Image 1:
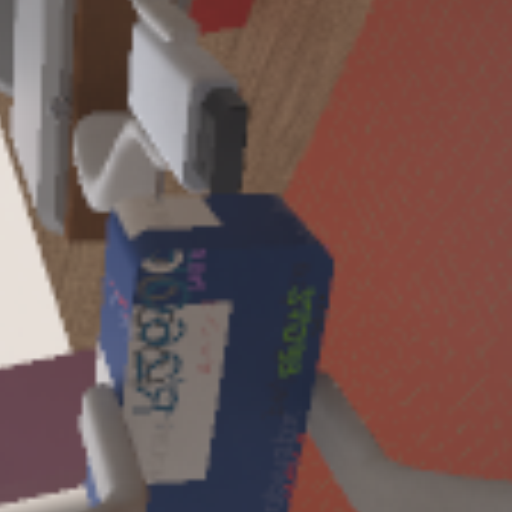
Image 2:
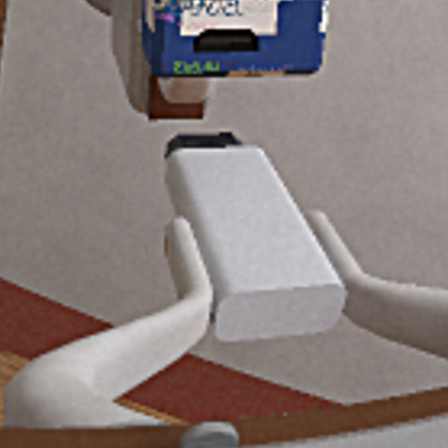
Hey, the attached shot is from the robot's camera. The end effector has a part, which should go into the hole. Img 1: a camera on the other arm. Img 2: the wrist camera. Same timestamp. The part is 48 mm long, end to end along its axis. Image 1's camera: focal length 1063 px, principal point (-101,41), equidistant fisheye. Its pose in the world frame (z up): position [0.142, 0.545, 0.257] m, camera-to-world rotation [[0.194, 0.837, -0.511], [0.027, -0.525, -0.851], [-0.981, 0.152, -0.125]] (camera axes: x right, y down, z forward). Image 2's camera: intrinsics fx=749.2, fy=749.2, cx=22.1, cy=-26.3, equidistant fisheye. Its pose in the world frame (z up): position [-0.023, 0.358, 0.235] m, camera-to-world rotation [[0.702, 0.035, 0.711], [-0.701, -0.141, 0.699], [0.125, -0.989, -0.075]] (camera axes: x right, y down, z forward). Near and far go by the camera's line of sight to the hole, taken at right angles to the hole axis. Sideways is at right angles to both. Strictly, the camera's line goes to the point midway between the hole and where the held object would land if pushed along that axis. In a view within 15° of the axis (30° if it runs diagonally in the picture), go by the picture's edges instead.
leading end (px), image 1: (229,157)
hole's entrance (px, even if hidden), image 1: (191,318)
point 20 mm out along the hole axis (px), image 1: (153,246)
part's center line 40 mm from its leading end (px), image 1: (163,78)
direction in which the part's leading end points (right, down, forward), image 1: [-0.02, 0.23, -0.97]
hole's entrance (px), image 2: (226,40)
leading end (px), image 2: (203,143)
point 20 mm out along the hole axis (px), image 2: (253,74)
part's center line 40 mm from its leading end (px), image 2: (264,275)
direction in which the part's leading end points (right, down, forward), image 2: [0.00, -0.25, 0.97]
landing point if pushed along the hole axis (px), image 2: (177,90)
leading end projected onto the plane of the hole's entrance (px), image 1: (294,232)

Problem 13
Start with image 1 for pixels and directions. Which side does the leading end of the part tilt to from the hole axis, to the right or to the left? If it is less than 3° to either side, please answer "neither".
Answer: neither

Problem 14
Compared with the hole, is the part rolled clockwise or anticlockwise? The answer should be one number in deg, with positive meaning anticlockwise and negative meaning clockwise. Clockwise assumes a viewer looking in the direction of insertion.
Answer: 0

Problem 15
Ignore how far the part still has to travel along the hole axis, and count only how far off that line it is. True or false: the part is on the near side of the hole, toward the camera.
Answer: True

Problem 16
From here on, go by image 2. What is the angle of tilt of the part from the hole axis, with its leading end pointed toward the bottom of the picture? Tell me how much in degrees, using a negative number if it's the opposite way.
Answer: -1

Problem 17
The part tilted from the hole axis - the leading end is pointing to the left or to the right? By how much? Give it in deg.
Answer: 0°
